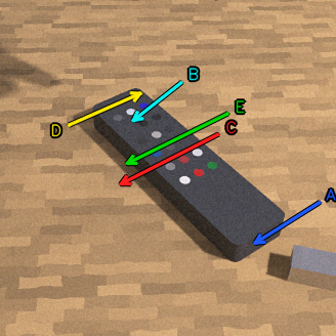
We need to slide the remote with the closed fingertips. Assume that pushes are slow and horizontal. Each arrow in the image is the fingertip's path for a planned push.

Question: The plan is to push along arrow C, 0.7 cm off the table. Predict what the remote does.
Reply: It slides, and turns counterclockwise by about 40° (seen from above).
